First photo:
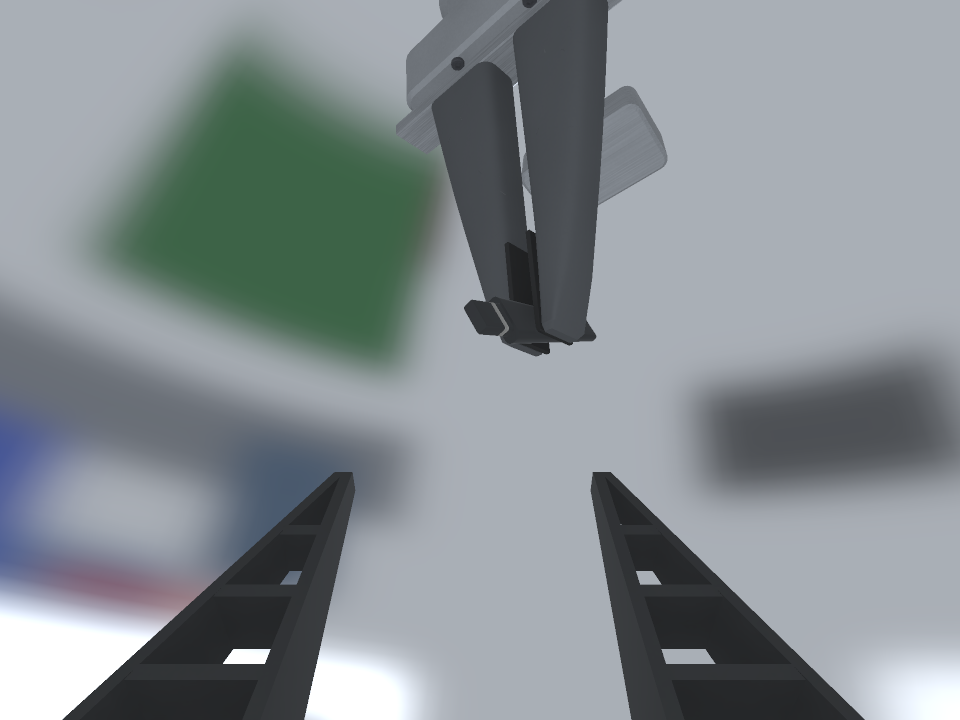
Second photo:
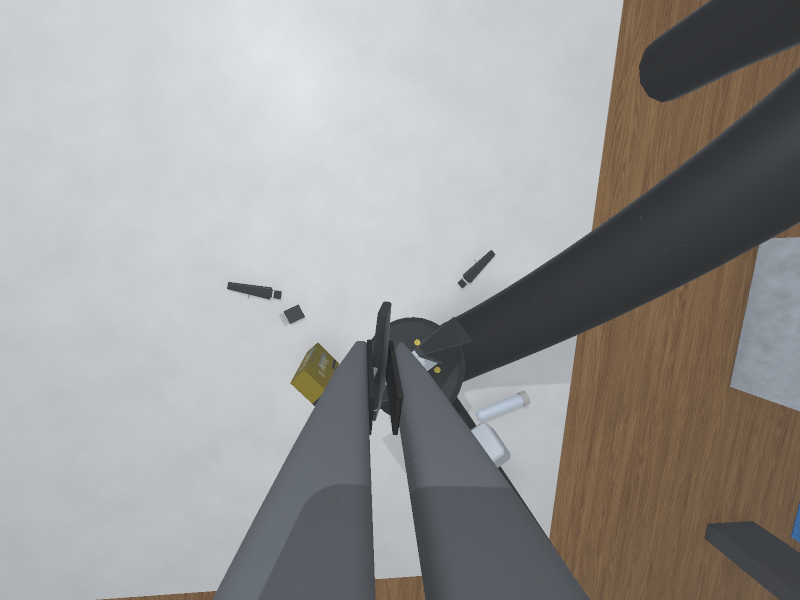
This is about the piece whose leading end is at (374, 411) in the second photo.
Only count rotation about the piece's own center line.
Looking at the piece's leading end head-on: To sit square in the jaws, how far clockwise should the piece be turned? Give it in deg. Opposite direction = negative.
18.4

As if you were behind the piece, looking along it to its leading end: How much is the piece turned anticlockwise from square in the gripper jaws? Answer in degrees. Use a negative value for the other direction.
-18.4
